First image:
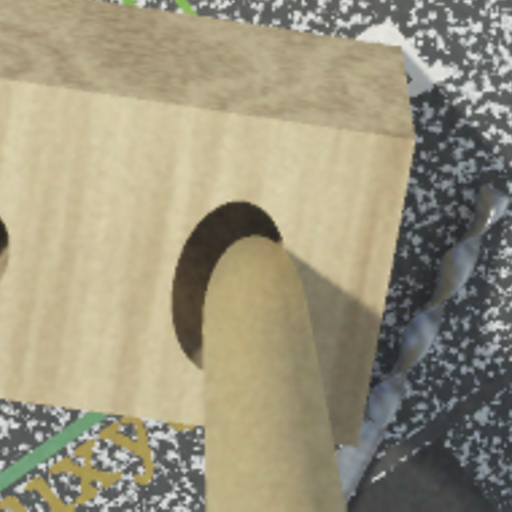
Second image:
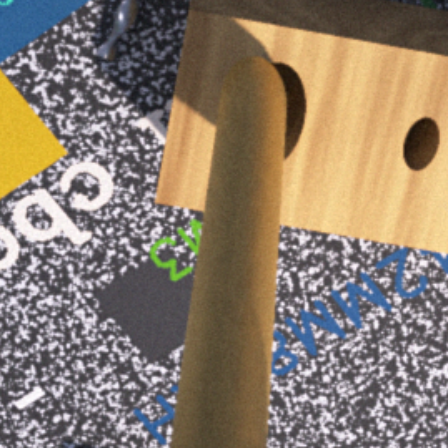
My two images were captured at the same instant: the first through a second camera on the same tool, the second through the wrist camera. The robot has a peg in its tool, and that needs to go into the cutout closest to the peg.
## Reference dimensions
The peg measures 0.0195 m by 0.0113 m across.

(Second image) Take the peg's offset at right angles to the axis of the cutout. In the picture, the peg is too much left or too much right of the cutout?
Too much left

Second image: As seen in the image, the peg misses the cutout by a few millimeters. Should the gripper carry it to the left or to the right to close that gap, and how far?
To the right, 2.8 mm

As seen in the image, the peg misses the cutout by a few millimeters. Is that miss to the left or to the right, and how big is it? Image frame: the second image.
To the left, 2.8 mm

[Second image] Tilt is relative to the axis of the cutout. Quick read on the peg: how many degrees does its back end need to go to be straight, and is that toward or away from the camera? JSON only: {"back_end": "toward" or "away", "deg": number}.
{"back_end": "toward", "deg": 10}

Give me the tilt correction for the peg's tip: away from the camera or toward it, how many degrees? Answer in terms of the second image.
Away from the camera, 10°

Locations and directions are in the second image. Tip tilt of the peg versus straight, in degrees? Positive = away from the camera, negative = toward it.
-10°

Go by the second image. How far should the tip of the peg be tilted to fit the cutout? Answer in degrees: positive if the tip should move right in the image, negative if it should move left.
-3°

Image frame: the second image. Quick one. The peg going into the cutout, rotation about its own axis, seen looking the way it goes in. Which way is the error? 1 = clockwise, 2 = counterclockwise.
2

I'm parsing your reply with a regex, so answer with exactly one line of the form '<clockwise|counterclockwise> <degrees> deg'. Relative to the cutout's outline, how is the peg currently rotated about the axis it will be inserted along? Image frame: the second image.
counterclockwise 10 deg

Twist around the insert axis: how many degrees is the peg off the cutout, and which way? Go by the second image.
10°, counterclockwise

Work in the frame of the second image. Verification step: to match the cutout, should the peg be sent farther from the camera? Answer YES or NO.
YES

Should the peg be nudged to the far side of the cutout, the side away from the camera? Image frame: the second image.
Yes
